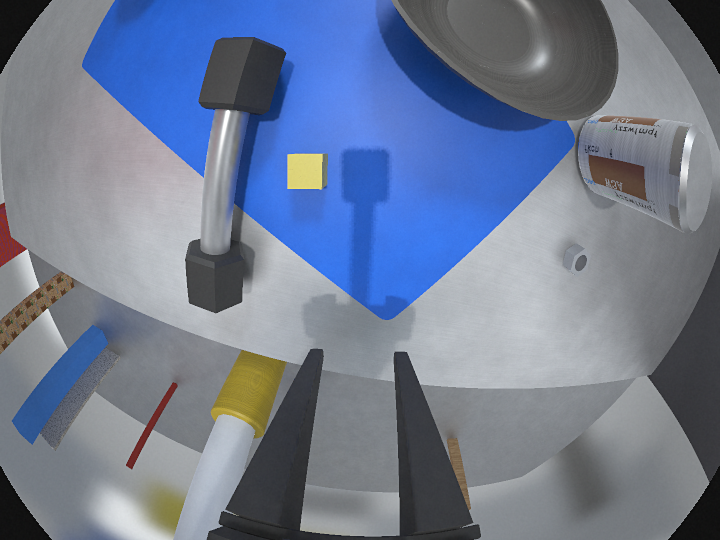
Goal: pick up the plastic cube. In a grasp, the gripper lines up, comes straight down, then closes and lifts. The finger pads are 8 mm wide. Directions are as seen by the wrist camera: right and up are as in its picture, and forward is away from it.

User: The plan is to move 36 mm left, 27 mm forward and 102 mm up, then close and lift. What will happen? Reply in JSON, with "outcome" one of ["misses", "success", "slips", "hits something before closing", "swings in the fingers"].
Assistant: {"outcome": "success"}
